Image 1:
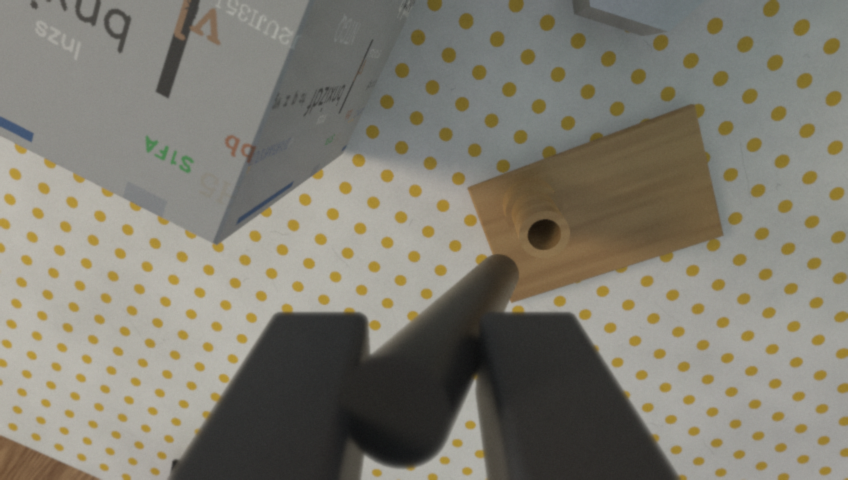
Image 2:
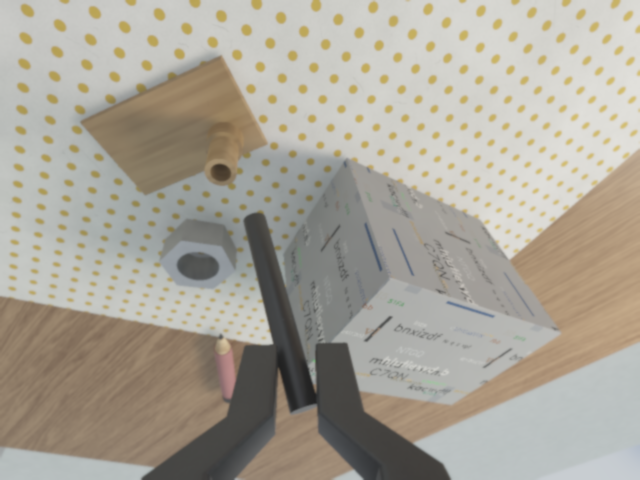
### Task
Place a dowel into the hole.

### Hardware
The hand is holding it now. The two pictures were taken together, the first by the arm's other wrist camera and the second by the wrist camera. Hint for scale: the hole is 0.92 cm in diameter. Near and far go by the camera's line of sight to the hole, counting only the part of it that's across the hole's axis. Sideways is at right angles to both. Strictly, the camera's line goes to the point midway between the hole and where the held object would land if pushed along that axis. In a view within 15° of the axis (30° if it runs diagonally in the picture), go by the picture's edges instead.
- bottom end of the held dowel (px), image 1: [498, 274]
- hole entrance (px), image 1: [544, 234]
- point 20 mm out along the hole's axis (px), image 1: [557, 262]
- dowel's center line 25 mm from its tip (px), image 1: [481, 296]
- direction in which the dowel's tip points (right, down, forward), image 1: [0.26, -0.08, 0.96]
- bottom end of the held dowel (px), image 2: [254, 219]
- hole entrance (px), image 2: [220, 172]
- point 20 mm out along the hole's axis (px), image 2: [216, 199]
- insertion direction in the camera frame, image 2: [-0.12, -0.67, 0.74]
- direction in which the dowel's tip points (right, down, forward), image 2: [-0.30, -0.81, 0.51]
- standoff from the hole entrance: 32.4 mm
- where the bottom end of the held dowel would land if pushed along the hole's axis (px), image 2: [255, 174]
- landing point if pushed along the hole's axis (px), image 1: [490, 227]

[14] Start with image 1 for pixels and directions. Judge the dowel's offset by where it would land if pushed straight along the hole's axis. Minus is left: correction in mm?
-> 13.3 mm

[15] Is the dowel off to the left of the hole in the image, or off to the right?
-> It's off to the left.

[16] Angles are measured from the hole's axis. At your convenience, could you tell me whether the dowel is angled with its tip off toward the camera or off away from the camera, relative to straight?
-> Away

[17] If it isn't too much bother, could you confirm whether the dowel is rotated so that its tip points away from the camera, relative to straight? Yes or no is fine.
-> Yes

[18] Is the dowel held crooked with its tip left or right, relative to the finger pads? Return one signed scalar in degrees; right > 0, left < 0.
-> 15

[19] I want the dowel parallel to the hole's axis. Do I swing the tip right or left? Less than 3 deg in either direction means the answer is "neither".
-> left

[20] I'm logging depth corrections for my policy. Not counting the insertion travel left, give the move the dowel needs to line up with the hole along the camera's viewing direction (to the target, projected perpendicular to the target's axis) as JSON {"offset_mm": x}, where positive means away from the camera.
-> {"offset_mm": 7.0}

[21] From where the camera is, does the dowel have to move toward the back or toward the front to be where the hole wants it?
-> back
